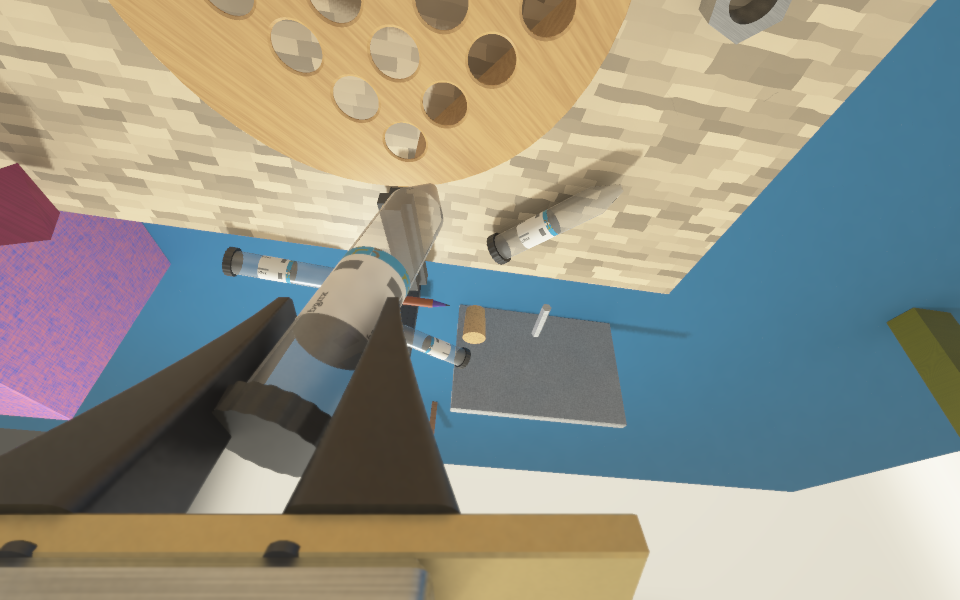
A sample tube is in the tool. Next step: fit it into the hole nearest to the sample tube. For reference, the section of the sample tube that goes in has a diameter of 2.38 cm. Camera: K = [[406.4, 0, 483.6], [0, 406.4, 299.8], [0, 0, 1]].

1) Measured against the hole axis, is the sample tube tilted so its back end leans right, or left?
Left
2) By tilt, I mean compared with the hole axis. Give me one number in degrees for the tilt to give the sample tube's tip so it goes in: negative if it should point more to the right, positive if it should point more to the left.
+12.3°
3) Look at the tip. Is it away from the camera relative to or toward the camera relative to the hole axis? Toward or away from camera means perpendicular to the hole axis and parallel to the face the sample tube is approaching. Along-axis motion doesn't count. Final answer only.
Toward
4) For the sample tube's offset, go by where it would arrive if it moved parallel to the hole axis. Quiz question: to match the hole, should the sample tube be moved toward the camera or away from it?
Away from it
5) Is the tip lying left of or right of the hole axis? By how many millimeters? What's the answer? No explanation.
Right, 0.4 mm
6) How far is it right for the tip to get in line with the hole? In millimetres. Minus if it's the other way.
-0.4
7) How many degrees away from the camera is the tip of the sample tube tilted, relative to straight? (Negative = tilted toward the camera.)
8.4°
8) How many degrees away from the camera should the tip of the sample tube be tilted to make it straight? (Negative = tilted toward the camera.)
-8.4°
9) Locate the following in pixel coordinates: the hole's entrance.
(444, 105)
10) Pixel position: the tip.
(430, 189)
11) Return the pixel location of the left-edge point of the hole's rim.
(422, 100)
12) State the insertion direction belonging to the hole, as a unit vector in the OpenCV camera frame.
[0.04, -0.81, 0.58]
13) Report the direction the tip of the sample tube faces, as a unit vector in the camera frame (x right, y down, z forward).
[0.21, -0.67, 0.71]
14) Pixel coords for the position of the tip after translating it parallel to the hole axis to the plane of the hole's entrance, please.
(446, 97)
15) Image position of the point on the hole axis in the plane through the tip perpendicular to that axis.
(428, 197)
